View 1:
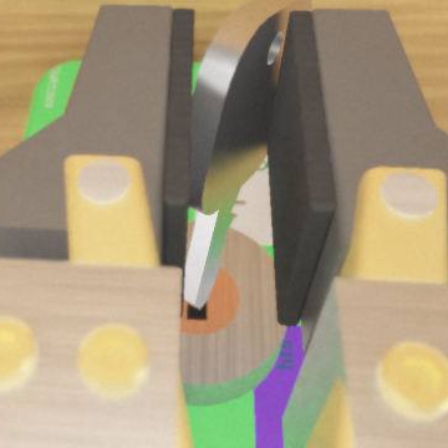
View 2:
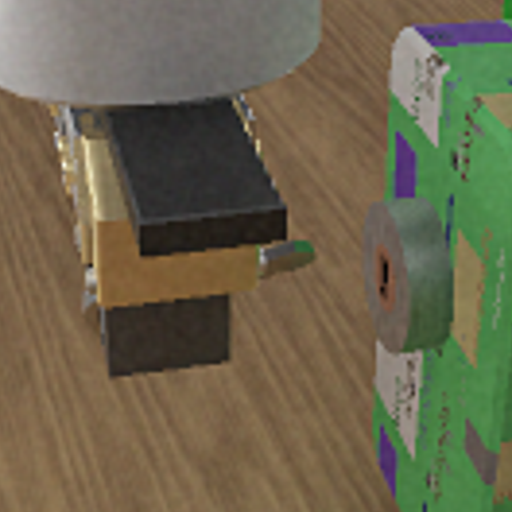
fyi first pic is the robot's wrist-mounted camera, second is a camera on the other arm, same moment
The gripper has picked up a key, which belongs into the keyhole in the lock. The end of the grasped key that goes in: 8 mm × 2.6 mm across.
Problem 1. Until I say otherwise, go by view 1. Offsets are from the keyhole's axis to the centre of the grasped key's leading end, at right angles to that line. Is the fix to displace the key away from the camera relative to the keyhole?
Yes

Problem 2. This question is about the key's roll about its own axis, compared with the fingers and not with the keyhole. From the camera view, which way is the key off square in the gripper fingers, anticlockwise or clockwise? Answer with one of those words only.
clockwise

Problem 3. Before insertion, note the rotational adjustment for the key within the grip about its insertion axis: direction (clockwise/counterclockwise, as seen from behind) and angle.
Counterclockwise, 27°

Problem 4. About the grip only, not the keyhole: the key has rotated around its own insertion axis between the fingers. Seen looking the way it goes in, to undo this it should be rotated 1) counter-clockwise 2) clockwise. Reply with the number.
1

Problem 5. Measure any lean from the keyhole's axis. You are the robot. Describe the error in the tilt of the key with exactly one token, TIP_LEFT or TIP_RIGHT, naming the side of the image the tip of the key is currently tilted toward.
TIP_LEFT

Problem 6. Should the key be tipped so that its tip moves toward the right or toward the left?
Its tip should move toward the right.

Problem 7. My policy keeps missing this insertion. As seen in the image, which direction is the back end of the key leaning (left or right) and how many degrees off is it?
Right, 8 degrees

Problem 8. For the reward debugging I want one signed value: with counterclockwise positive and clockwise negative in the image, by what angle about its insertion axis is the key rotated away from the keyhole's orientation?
-29°

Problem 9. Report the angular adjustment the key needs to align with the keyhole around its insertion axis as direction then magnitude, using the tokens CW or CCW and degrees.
CCW 29

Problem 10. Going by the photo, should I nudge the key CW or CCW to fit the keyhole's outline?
Nudge it 29° CCW.

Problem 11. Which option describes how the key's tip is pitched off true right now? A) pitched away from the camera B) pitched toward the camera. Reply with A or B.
B
